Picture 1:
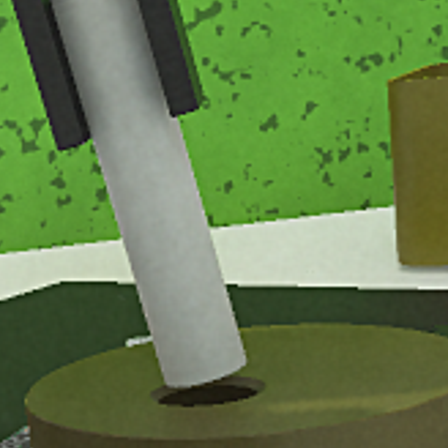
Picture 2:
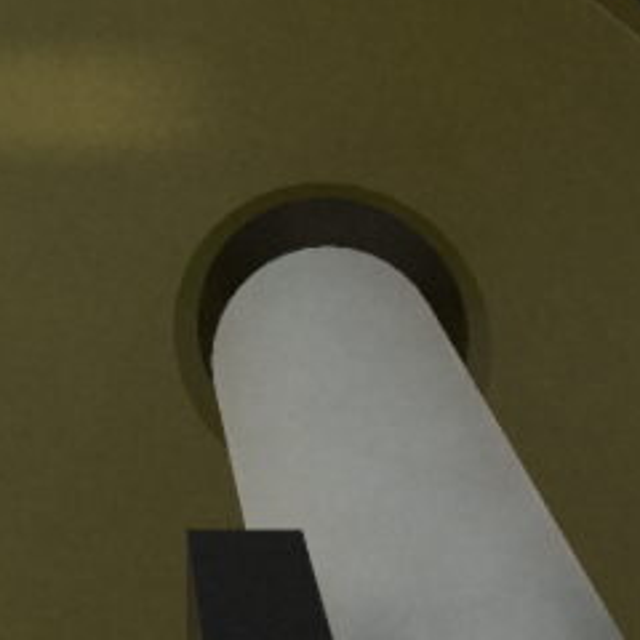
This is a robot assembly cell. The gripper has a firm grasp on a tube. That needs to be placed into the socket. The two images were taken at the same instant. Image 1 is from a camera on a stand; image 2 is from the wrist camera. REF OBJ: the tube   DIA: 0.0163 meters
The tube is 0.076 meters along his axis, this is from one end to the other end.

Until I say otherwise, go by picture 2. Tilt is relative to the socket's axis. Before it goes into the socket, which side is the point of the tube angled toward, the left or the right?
It's angled toward the left.

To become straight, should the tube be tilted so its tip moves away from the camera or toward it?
It should be tilted so its tip moves toward the camera.
